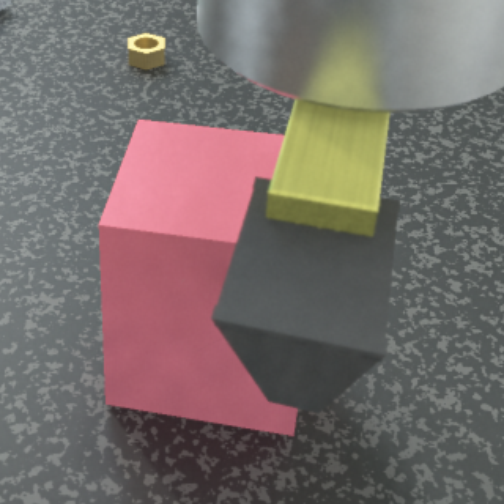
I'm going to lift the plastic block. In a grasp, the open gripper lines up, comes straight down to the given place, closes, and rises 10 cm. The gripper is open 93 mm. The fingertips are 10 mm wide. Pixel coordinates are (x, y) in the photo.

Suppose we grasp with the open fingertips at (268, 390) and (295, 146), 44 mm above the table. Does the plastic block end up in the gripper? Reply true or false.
true
